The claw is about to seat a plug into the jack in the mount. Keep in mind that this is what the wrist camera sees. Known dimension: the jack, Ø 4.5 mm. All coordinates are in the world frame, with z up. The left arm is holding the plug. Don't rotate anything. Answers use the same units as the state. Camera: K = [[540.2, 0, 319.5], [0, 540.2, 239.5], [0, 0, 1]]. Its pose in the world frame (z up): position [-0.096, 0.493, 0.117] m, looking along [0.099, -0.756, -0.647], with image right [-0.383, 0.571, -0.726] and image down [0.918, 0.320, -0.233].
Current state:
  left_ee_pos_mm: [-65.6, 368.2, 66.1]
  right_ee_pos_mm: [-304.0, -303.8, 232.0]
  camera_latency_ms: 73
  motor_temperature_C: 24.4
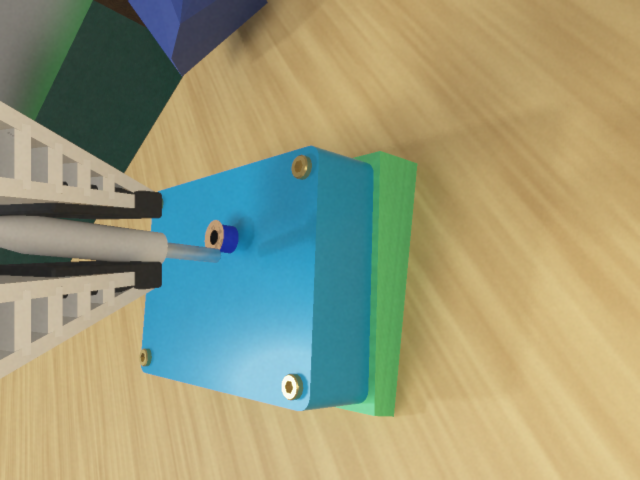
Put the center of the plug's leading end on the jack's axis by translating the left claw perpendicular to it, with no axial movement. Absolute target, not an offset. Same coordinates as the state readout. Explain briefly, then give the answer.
Now at [-65.6, 368.2, 66.1]
Move by [-3.0, -7.7, 0.7]
x: -65.6 - 3.0 = -68.6
y: 368.2 - 7.7 = 360.5
z: 66.1 + 0.7 = 66.8
Answer: [-68.6, 360.5, 66.8]

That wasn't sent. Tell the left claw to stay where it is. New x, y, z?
[-65.6, 368.2, 66.1]
